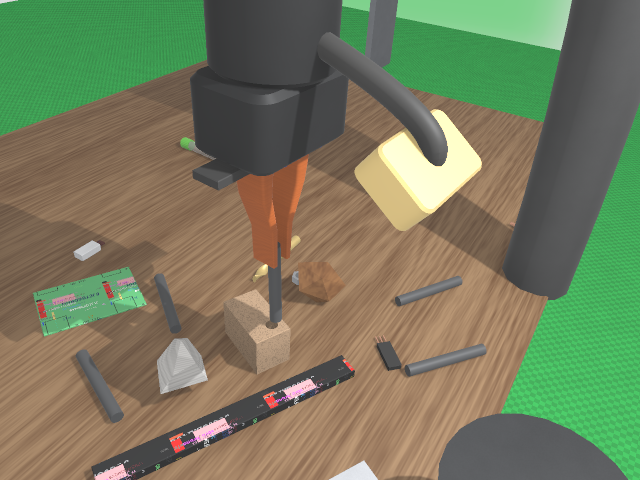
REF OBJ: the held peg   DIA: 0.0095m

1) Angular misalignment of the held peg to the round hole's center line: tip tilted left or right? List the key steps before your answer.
Tip at (275, 318)
30 mm back along its center line: (275, 290)
If it were straight, that would be at (276, 289)
The difference has a component of 1.2 px left
At about 1.34 px/mm, that's 1.2 / 1.34 = 0.9 mm
Its top leans asin(0.9 / 30) = 2° that way, so its tip points right
Answer: Right

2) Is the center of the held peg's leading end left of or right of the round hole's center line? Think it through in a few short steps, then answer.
Tip at (275, 318), round hole at (271, 324)
Gap along the axis ≈ 6.6 mm
Pushed straight in, it lands at (275, 324)
Its miss has a component of 4.1 px right
Scale that way ≈ 1.28 px/mm
Offset = 4.1 / 1.28 = 3.2 mm
Answer: Right

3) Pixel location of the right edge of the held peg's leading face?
(282, 318)

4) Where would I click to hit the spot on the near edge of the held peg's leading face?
(275, 322)

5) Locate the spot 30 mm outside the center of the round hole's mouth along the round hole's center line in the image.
(271, 295)

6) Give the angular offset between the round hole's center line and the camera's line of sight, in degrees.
45°
